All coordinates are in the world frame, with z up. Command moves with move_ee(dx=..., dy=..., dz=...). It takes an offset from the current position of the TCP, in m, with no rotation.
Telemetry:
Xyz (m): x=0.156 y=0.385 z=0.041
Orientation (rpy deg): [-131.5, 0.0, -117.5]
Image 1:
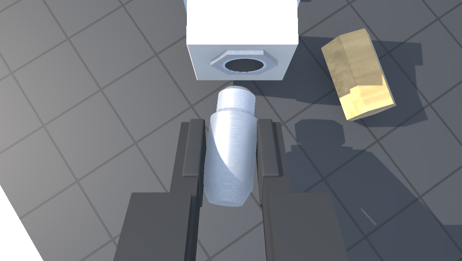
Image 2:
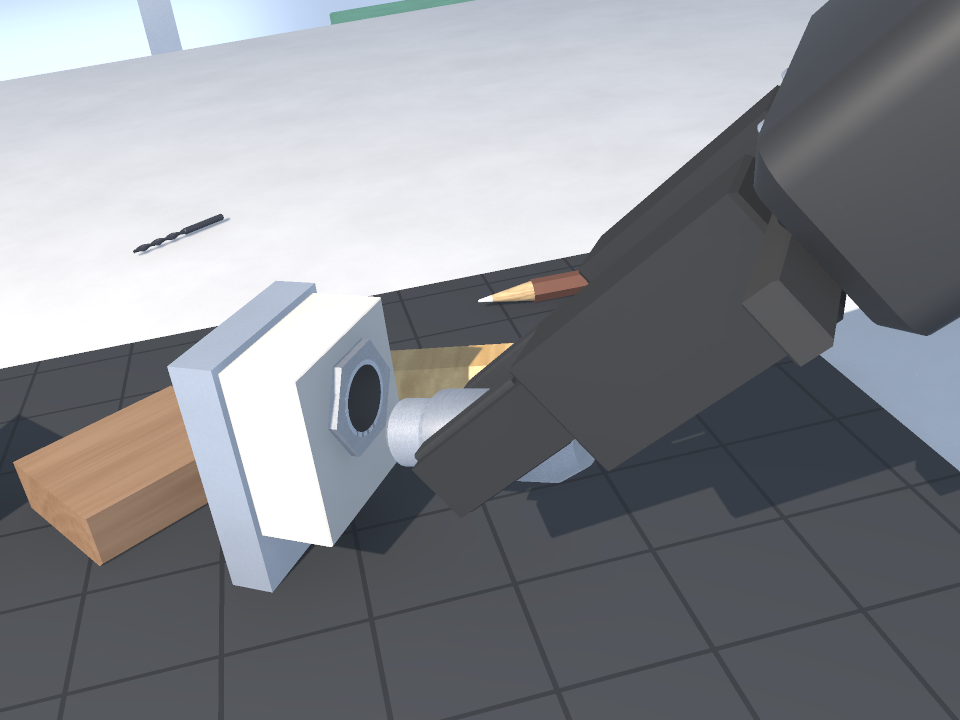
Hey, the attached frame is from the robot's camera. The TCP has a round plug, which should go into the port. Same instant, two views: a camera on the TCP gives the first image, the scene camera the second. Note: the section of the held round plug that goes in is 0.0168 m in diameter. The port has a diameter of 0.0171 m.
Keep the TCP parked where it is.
move_ee(dx=0.000, dy=0.000, dz=0.000)
